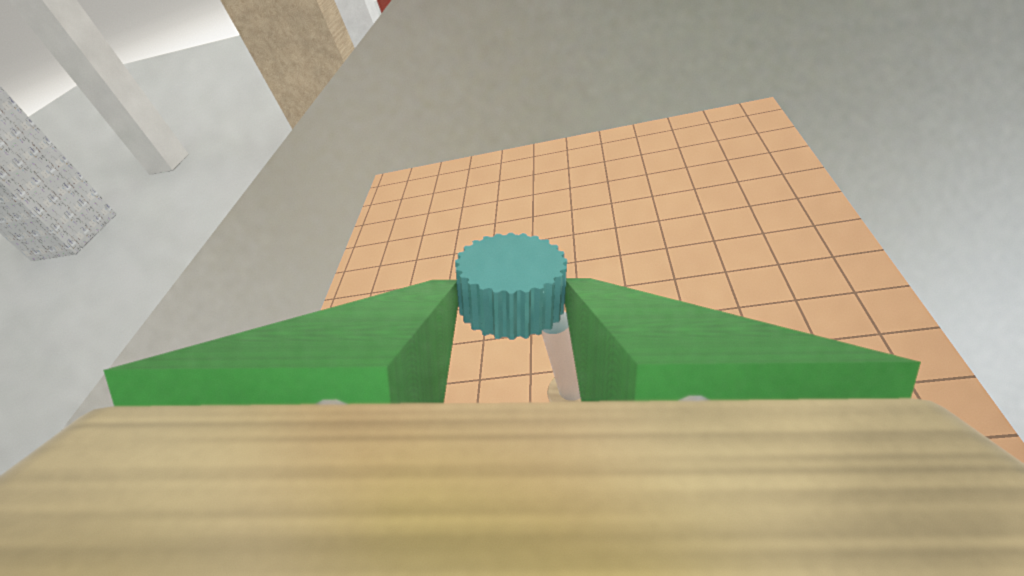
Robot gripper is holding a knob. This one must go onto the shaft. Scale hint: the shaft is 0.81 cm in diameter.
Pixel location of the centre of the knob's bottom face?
(511, 305)

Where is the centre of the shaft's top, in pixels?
(554, 321)

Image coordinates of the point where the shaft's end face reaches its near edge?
(558, 333)

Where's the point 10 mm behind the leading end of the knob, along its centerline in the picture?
(511, 271)

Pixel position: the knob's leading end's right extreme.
(559, 300)

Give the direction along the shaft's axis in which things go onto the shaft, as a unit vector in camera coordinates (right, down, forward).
[0.23, 0.71, 0.67]

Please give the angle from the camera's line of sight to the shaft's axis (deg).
43 deg

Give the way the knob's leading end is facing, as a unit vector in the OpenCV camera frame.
[0.01, 0.81, 0.59]

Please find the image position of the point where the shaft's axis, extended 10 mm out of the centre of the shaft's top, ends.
(547, 294)

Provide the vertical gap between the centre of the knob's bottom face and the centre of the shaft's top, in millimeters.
8.3 mm

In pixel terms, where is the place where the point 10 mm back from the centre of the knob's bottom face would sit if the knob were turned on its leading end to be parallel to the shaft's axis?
(501, 275)

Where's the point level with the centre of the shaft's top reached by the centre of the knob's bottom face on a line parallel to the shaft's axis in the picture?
(519, 327)

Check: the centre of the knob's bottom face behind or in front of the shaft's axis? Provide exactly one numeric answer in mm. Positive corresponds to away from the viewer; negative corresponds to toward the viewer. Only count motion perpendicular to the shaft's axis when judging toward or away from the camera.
+1.8

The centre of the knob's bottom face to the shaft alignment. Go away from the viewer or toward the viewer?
Toward

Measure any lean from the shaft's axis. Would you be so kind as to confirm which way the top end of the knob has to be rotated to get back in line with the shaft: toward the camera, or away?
Toward

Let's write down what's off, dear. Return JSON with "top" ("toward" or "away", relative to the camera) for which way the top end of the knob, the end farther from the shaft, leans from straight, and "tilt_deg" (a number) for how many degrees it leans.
{"top": "away", "tilt_deg": 5}

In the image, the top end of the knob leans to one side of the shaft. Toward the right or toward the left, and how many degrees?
Toward the right, 14°

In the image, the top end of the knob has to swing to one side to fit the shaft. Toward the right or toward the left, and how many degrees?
Toward the left, 14°
